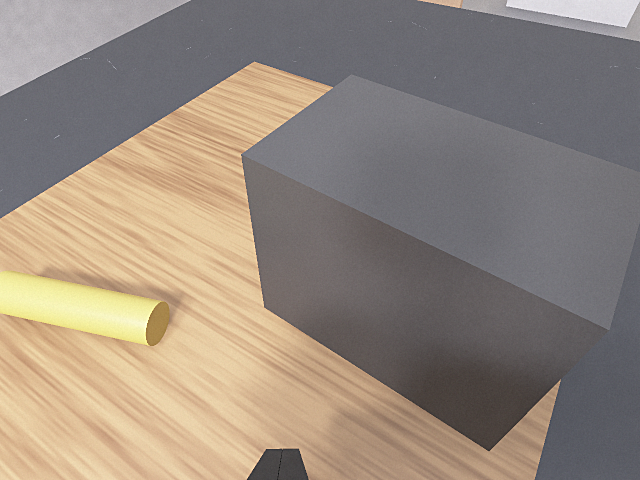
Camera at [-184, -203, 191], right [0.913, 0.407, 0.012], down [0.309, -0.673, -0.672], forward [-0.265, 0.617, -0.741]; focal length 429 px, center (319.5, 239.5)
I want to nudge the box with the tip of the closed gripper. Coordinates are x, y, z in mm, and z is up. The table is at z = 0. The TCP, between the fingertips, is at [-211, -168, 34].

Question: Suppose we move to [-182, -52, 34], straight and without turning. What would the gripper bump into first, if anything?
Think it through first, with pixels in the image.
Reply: Path of the gripper's tip: [282, 457] to [445, 249]
Height above the table: 34 mm to 34 mm
After 54 mm, a finger hits the box at [384, 337].
Answer: The box
